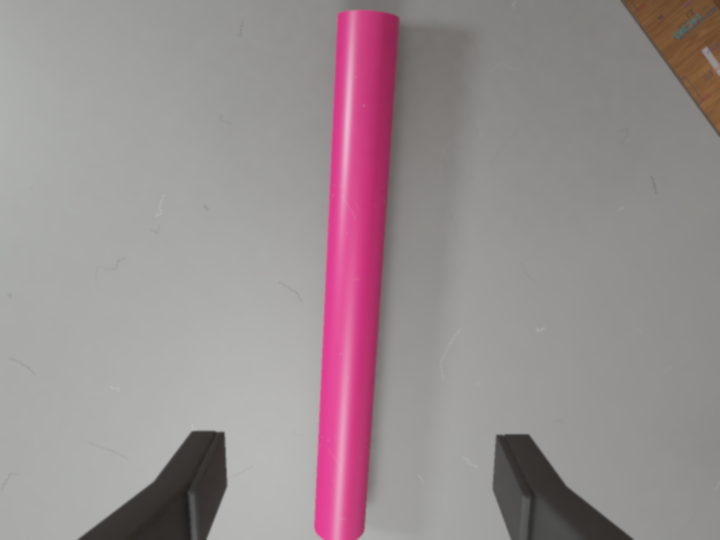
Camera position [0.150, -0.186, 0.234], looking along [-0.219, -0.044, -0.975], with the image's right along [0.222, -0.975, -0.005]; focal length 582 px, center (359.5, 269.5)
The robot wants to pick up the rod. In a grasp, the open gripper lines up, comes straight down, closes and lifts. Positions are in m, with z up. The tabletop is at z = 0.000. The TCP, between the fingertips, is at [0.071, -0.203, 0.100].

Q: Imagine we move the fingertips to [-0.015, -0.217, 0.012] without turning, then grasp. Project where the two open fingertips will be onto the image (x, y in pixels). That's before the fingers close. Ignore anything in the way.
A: [272, 528] and [427, 530]

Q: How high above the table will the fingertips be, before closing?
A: 0.012 m

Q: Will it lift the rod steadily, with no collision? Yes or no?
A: Yes

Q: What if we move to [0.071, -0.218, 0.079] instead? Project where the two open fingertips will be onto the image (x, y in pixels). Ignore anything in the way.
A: [293, 429] and [526, 432]

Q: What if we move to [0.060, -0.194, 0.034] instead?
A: [239, 383] and [423, 385]
